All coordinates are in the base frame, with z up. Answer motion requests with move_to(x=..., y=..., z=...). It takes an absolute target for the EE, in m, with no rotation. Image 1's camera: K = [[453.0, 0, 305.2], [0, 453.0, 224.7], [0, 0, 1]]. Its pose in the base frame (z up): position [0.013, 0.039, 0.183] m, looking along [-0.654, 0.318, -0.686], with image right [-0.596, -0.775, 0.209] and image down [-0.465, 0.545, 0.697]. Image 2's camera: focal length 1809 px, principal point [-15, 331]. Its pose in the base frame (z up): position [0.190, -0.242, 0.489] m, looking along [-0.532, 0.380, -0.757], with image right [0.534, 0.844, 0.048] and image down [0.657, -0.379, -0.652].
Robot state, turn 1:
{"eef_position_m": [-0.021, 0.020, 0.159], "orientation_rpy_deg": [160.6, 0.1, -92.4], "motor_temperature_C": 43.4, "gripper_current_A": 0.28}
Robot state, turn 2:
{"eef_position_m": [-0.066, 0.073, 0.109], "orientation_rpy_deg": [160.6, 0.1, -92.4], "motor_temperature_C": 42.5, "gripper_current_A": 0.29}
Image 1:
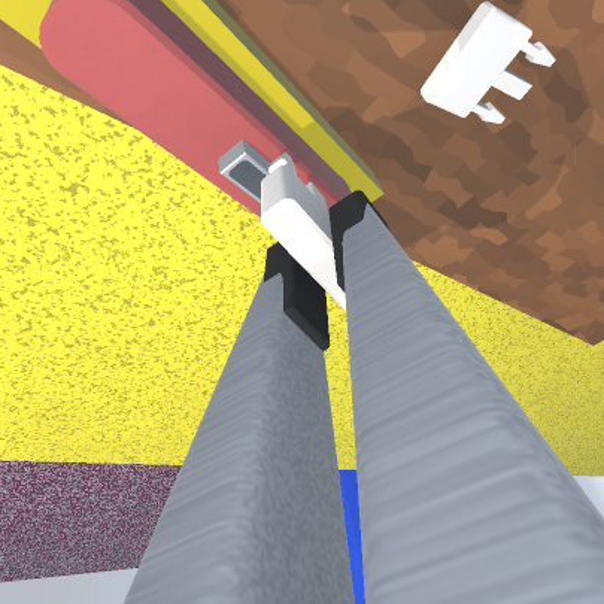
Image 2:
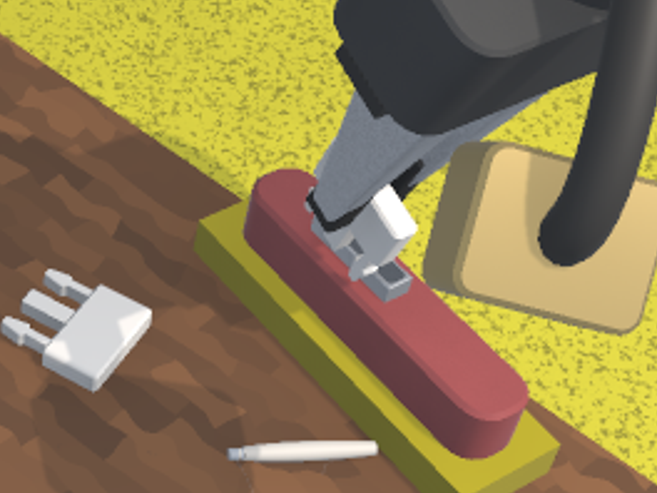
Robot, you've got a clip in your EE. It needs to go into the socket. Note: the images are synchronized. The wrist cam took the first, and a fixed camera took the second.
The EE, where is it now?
[-0.066, 0.073, 0.109]
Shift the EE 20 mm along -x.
move_to(x=-0.086, y=0.073, z=0.109)
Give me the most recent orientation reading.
[160.6, 0.1, -92.4]
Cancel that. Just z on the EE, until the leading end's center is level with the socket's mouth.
move_to(x=-0.066, y=0.073, z=0.104)
